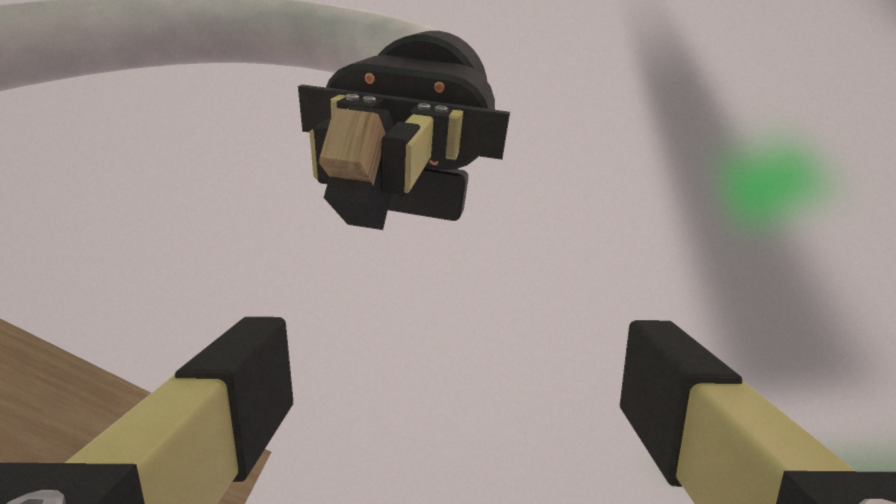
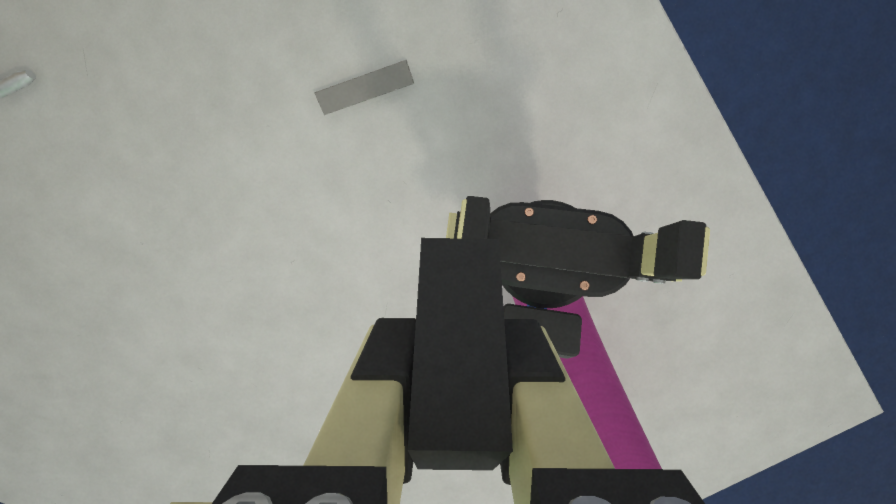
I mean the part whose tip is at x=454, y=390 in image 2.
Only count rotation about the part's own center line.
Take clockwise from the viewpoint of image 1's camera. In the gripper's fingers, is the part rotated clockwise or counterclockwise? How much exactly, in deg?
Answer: 0 deg
